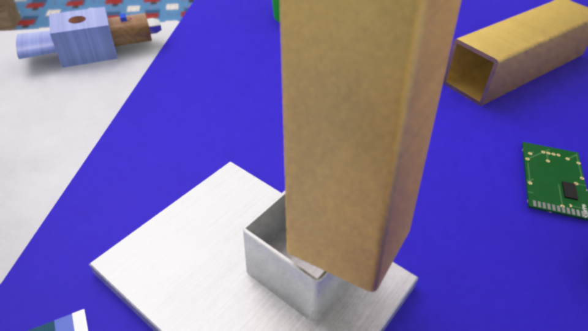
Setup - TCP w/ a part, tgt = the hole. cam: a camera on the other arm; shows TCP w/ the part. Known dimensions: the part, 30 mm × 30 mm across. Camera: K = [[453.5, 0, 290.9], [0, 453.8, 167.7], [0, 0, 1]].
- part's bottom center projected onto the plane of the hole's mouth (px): (347, 249)
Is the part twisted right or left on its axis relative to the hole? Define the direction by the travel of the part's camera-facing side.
right
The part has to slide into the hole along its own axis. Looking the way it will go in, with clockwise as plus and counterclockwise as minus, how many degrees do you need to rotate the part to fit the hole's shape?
+8°
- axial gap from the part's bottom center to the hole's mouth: 5.5 mm
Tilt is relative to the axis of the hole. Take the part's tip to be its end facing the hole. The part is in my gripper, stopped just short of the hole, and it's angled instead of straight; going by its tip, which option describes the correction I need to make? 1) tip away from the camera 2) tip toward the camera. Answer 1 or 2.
1
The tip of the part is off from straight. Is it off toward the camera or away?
toward
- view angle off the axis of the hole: 40 degrees
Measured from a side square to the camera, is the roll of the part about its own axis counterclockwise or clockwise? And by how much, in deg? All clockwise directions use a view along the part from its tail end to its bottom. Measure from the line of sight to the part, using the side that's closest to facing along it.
clockwise, 21 degrees
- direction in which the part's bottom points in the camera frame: [0.01, 0.77, 0.64]
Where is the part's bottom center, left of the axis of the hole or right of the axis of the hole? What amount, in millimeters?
right, 13.9 mm
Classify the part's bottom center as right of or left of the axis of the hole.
right
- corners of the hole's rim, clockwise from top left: (244, 228), (301, 179), (370, 220), (317, 278)
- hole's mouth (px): (308, 224)
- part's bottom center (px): (349, 238)
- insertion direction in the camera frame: [-0.02, 0.73, 0.69]
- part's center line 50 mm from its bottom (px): (363, 101)
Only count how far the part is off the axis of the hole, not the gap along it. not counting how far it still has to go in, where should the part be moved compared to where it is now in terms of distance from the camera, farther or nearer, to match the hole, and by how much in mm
farther, 8.2 mm
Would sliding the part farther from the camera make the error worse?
No
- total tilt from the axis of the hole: 4 degrees
